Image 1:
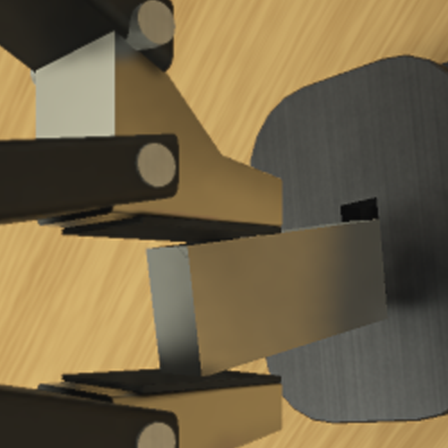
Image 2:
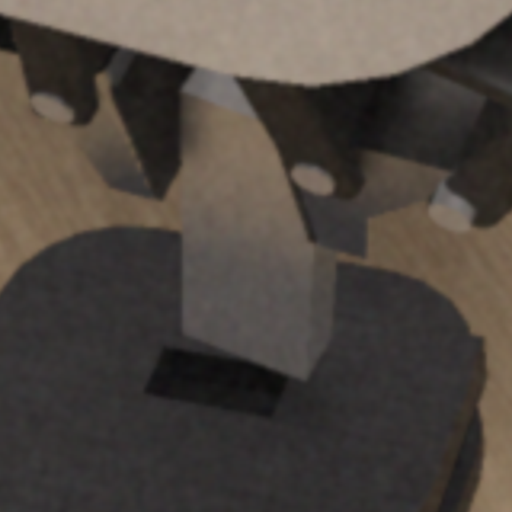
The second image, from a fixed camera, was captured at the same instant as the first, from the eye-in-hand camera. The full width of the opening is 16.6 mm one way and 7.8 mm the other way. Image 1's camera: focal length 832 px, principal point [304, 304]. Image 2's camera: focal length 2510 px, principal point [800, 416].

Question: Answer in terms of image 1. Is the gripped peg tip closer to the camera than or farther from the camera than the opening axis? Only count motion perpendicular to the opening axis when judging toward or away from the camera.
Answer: closer
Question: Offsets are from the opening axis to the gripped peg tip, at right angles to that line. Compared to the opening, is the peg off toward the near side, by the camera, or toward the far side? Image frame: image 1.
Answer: Toward the near side, 5 mm.
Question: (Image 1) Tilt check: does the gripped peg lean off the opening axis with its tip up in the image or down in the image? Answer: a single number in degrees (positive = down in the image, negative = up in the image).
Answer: -9
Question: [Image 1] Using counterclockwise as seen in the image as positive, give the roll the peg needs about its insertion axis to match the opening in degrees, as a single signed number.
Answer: 7
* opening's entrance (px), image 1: [362, 248]
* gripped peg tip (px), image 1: [364, 270]
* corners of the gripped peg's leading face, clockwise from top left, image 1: [341, 222], [379, 219], [387, 318], [350, 318]
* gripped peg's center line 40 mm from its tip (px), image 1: [192, 308]
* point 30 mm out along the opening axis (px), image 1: [244, 237]
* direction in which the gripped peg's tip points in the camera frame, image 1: [0.60, -0.15, 0.78]
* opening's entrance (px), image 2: [217, 381]
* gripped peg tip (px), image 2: [257, 335]
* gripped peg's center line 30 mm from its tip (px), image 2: [262, 174]
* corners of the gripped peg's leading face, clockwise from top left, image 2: [209, 290], [331, 337], [305, 381], [182, 333]
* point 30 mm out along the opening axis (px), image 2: [180, 217]
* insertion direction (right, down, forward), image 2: [-0.04, 0.61, 0.79]
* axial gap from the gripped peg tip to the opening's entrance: 6 mm
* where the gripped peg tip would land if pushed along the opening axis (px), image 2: [263, 364]
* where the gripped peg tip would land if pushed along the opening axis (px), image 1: [383, 271]
